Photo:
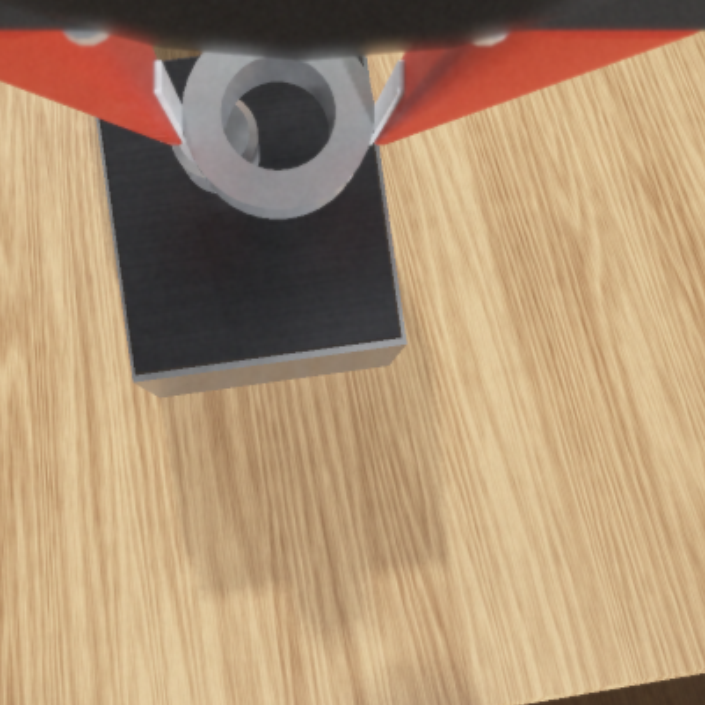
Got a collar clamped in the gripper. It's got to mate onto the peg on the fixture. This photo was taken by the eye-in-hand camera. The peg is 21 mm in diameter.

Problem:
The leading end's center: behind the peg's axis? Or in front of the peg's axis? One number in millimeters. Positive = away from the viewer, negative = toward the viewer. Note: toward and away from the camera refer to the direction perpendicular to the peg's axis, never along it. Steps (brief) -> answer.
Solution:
Leading end at (277, 133), peg at (213, 132)
Gap along the axis ≈ 11.8 mm
Pushed straight on, it lands at (277, 147)
Its miss has a component of 24.6 px toward the viewer
Scale that way ≈ 4.22 px/mm
Offset = 24.6 / 4.22 = 5.8 mm
So: -5.8
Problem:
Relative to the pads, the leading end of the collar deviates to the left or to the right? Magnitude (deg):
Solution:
0°
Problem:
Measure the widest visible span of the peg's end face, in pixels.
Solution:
72 px
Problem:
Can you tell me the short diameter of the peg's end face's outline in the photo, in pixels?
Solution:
71 px
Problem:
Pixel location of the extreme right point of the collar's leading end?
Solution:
(362, 118)
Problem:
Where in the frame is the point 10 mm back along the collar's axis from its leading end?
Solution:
(278, 118)
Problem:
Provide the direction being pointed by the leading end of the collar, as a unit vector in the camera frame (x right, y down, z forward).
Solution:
[0.00, 0.00, 1.00]
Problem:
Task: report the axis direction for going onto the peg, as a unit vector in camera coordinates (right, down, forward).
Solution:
[0.00, 0.00, 1.00]
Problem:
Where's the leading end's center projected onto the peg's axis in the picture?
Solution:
(208, 117)
